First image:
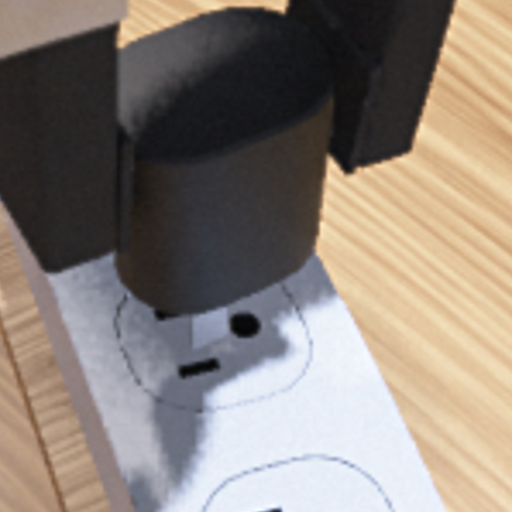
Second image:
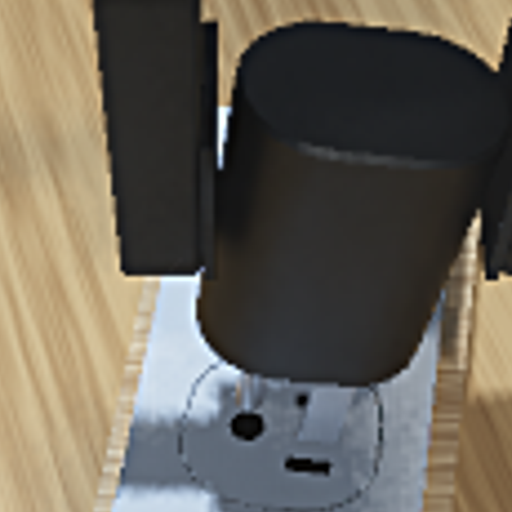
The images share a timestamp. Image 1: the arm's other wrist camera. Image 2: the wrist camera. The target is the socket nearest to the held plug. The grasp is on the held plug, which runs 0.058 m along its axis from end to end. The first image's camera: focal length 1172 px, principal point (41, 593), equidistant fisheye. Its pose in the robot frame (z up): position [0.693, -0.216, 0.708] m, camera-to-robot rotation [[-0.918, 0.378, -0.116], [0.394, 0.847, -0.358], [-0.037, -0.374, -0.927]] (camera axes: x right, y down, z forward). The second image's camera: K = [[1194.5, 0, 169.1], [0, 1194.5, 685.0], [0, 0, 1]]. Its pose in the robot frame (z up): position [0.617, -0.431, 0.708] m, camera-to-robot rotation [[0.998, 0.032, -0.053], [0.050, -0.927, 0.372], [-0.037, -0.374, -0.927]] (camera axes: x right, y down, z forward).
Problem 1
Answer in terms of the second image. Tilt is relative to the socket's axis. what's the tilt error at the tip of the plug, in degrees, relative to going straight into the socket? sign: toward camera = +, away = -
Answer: +4°
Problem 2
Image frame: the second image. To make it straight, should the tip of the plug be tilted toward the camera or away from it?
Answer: The tip should be tilted 4° away from the camera.
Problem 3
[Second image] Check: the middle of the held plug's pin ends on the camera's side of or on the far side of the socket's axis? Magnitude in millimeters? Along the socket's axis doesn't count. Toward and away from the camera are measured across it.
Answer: 0.9 mm to the camera's side
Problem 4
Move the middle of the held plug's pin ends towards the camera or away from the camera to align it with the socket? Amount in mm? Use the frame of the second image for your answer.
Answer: 0.9 mm away
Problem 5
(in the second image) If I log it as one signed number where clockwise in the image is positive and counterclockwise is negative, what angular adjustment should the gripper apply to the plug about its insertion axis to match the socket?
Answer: 8°
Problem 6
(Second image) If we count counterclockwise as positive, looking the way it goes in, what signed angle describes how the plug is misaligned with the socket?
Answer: 8°
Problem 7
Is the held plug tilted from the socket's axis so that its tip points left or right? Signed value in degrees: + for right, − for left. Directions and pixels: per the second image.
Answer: -8
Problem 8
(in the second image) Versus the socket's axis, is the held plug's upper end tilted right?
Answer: Yes
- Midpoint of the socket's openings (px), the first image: (213, 332)
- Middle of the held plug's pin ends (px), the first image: (216, 299)
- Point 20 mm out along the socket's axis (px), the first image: (224, 263)
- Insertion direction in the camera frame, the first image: [0.04, 0.37, 0.93]
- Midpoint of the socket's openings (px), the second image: (282, 430)
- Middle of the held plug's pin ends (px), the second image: (283, 404)
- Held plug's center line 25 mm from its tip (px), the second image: (316, 293)
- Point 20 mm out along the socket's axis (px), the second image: (288, 355)
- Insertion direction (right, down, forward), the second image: [0.04, 0.37, 0.93]
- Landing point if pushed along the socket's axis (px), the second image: (281, 434)
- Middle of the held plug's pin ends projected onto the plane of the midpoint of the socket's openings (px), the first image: (212, 328)
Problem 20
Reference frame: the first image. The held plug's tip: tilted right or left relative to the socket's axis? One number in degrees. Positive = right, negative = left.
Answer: 4
